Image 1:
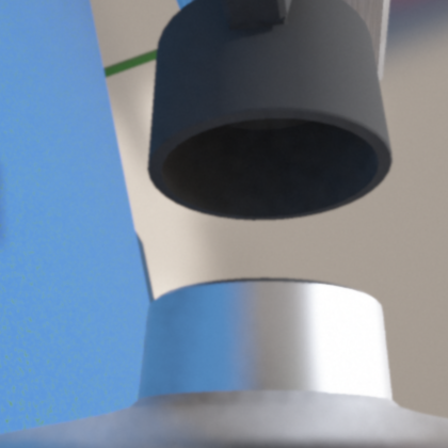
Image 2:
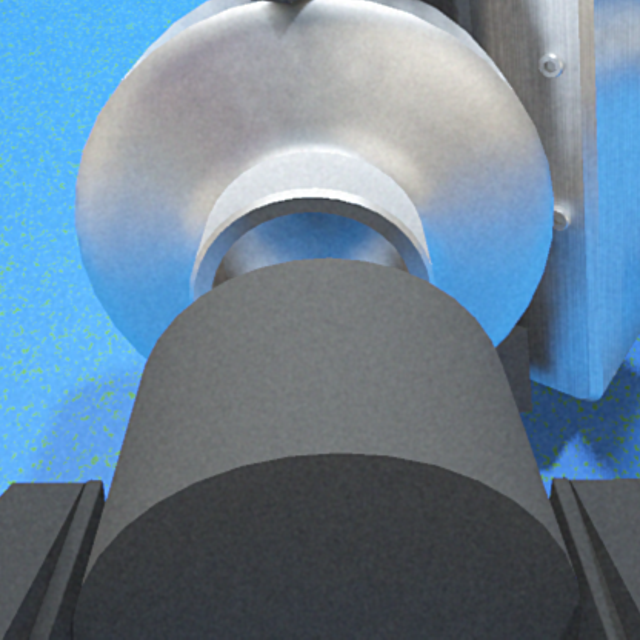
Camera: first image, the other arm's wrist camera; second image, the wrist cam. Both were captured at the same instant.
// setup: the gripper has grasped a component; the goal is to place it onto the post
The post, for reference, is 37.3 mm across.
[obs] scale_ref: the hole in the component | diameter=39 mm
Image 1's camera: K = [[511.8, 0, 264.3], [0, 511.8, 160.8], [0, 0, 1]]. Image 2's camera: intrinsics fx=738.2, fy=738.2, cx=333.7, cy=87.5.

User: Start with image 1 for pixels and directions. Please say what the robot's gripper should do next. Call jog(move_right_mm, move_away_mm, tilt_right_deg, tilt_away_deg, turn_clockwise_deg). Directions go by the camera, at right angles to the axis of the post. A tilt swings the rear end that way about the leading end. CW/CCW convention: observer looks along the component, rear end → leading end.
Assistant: jog(-1.0, 1.9, 2, 1, 0)
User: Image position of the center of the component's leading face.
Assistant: (270, 176)
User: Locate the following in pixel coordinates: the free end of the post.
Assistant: (264, 309)
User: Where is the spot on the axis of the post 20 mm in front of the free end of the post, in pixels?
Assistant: (264, 198)
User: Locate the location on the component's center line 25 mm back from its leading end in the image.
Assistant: (265, 67)
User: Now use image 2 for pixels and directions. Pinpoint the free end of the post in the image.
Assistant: (312, 302)
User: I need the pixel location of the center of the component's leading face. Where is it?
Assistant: (323, 412)
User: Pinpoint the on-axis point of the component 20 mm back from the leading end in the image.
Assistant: (328, 575)
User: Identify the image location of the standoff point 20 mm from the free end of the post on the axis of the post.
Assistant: (309, 399)
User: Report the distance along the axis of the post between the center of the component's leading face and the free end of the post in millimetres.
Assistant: 24 mm
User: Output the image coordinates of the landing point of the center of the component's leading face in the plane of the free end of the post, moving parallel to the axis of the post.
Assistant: (324, 295)
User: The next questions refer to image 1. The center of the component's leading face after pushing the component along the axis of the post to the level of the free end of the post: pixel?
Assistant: (271, 306)
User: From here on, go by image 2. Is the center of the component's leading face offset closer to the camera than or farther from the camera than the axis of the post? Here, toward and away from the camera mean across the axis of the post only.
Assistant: closer
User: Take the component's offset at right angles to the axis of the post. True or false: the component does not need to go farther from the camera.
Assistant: False
